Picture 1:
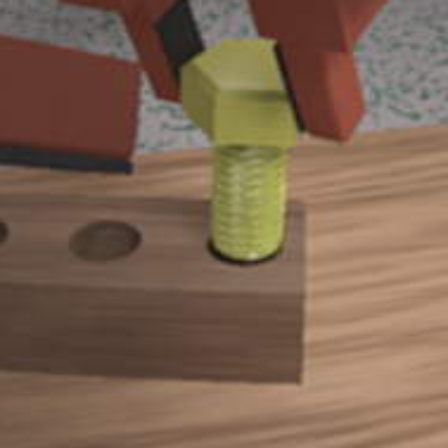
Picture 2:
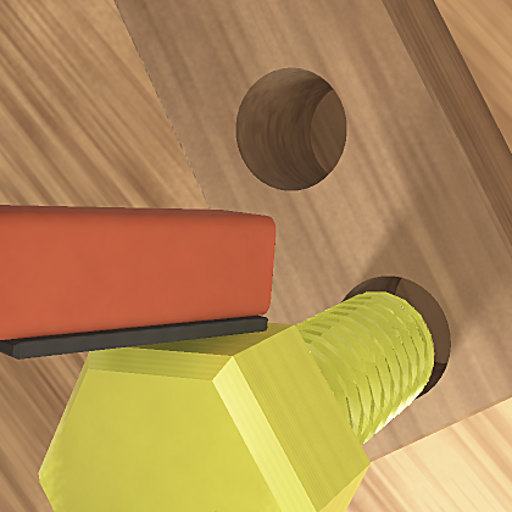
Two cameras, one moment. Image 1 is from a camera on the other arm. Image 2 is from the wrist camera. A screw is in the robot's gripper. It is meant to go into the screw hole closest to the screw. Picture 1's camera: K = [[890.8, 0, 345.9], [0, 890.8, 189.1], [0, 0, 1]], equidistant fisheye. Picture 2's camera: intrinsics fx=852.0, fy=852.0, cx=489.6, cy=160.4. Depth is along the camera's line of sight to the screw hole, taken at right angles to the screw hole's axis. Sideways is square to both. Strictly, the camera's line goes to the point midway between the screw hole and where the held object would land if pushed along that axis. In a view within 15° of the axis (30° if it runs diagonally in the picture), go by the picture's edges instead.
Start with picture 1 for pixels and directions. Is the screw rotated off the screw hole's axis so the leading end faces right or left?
left
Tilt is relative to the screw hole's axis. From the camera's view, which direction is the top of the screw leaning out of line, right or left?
Right
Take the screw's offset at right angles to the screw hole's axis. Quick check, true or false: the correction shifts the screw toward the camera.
False
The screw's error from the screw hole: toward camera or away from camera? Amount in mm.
Toward camera, 1 mm.
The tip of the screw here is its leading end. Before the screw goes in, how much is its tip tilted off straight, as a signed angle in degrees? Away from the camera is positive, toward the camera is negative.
+5°
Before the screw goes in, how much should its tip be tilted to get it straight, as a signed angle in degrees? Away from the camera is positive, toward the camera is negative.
-5°
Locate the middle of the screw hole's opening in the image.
x=244, y=244
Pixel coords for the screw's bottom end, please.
x=246, y=238
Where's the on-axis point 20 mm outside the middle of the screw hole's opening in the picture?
x=244, y=182
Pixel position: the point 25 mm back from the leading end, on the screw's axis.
x=249, y=163
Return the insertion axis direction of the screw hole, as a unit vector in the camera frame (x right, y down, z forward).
[-0.05, 0.87, 0.49]
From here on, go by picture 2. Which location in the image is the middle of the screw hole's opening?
x=390, y=339
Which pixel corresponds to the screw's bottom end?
x=381, y=348
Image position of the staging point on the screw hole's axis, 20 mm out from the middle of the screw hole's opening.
x=338, y=368
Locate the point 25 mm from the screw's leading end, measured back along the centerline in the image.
x=302, y=401
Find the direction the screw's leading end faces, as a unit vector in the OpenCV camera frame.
[0.32, -0.09, 0.94]
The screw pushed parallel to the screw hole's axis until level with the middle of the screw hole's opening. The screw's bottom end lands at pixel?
x=387, y=344
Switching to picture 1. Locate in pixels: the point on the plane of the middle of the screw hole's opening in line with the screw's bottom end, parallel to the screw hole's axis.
x=246, y=246
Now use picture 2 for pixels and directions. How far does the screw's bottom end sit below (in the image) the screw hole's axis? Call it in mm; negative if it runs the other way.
1
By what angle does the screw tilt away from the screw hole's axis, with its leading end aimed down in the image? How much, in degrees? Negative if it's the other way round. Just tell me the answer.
-2
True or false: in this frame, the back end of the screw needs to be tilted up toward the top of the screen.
True
